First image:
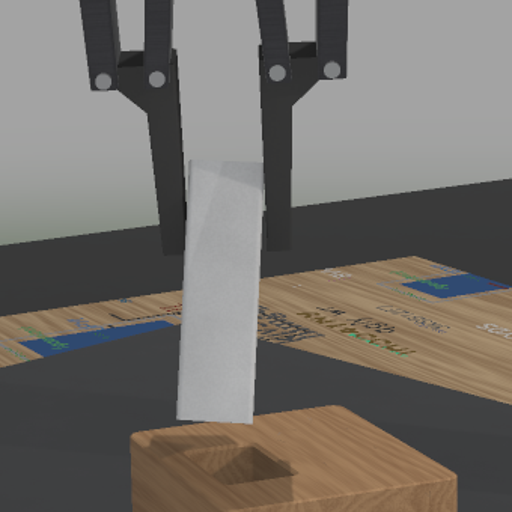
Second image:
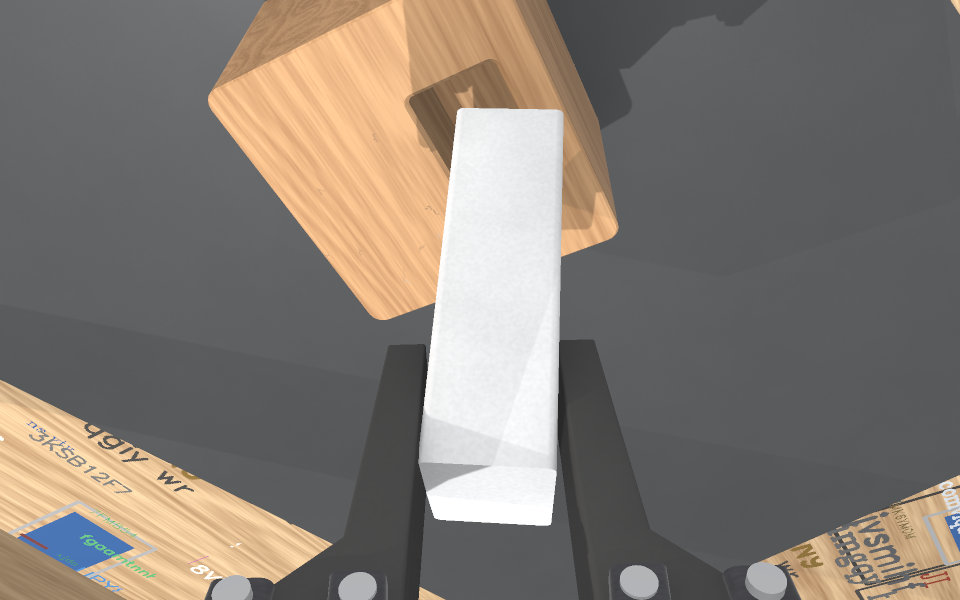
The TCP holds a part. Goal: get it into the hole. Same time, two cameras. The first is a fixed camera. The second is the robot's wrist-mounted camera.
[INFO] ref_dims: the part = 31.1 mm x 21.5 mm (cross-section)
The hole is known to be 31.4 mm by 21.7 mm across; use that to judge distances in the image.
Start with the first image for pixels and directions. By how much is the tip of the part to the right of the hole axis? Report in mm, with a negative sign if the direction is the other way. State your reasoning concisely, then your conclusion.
Tip at (215, 421), hole at (240, 462)
Gap along the axis ≈ 13.0 mm
Pushed straight in, it lands at (216, 464)
Its miss has a component of 23.8 px to the left
Scale that way ≈ 3.45 px/mm
Offset = 23.8 / 3.45 = 6.9 mm
=> -6.9
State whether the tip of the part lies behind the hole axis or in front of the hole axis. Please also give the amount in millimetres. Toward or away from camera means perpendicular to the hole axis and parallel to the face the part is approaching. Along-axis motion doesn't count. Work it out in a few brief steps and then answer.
The first image: tip at (215, 421), hole at (240, 462)
The second image: tip at (510, 160), hole at (480, 138)
Let g be the gap along the axis, d the offset away from the first image's camera, and s the offset to the right in the first image
s ≈ -6.9 mm
In the first image it looks 11.8 mm out along the axis: 0.95 g + 0.32 d = 11.8
In the second image it looks 4.4 mm out along the axis: 0.5 g + 0.87 d + 0.08 s = 4.4
Solving: g = 13.0 mm, d = -1.8 mm
=> 1.8 mm in front
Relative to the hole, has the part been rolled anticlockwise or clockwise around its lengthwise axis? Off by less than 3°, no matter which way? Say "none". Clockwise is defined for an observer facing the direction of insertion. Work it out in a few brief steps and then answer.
Across its tip, its midline runs from (178, 419) to (252, 424)
Matched to the hole, that would run from (180, 419) to (249, 423)
So it's rolled about 24° clockwise
=> clockwise
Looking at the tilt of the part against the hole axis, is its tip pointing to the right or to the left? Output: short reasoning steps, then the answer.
Tip at (215, 421)
50 mm back along its center line: (223, 249)
If it were straight, that would be at (211, 253)
The difference has a component of 11.6 px to the right
At about 3.48 px/mm, that's 11.6 / 3.48 = 3.3 mm
Its back end leans asin(3.3 / 50) = 4° that way, so its tip points to the left
=> left
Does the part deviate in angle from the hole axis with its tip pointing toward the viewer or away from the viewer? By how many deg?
18° toward
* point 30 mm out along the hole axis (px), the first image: (238, 363)
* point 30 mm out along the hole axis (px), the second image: (477, 213)
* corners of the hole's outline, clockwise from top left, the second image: (406, 101), (494, 61), (550, 174), (469, 206)
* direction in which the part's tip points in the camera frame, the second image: [0.07, -0.85, 0.52]
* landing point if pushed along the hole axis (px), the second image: (510, 130)
